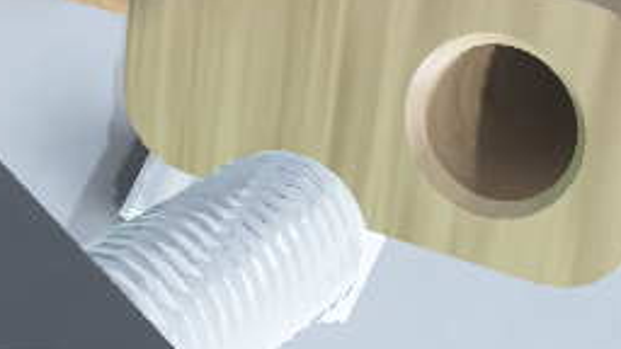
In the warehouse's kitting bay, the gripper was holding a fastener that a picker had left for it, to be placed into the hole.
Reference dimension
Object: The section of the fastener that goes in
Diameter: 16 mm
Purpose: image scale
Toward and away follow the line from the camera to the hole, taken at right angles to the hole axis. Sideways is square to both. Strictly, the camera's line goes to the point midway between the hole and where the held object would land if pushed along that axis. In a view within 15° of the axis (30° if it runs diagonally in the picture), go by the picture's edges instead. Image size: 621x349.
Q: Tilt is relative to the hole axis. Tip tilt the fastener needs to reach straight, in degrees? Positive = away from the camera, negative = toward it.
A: -8°

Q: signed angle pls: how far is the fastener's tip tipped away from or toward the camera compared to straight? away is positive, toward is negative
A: +8°
